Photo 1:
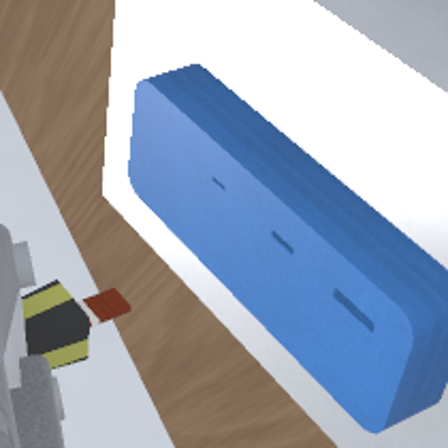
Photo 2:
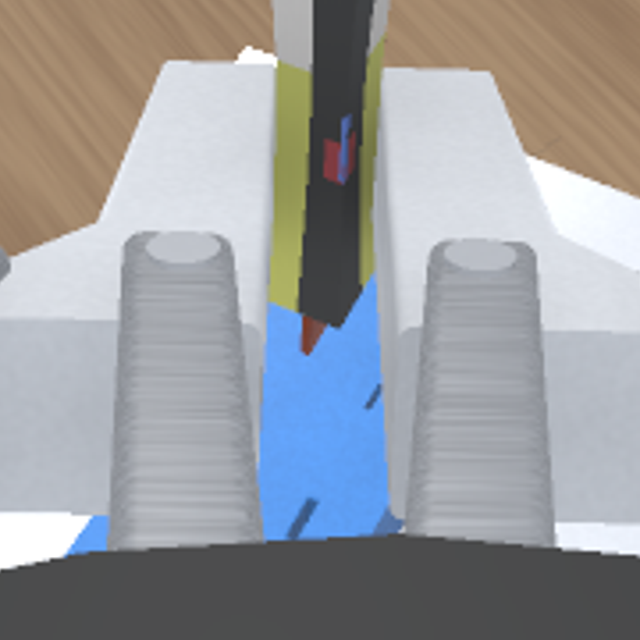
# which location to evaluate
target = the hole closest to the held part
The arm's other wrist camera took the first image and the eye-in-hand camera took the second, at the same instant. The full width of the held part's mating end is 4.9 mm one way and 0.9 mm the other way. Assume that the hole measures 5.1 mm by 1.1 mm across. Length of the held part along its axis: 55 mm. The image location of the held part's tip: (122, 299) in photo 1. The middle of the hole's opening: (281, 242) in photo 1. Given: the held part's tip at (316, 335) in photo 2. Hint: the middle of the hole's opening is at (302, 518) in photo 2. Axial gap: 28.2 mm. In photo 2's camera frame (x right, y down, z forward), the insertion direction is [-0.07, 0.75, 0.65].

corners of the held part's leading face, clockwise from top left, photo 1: (114, 286), (132, 307), (131, 311), (113, 291)
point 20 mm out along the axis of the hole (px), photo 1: (174, 285)
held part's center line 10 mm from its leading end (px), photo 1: (63, 322)
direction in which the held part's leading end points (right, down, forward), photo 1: [0.87, -0.31, 0.38]
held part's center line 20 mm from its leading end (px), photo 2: (323, 186)
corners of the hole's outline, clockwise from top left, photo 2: (309, 496), (318, 500), (294, 540), (285, 536)
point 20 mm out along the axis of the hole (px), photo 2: (307, 399)
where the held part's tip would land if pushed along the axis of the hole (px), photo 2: (307, 509)
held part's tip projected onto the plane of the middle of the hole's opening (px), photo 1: (277, 238)
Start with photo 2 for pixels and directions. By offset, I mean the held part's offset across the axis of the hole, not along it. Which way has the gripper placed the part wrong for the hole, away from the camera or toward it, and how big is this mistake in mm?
Away from the camera, 1.1 mm.
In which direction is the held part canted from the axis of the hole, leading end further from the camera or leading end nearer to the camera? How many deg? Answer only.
0 deg
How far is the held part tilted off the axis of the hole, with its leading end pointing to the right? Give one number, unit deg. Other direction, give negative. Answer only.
0
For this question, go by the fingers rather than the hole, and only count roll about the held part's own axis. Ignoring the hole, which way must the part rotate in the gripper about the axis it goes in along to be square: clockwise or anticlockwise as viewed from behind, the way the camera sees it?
anticlockwise
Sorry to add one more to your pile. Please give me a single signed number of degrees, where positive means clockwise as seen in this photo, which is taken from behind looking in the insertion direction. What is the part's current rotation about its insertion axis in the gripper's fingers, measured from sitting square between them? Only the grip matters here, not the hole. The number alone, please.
25
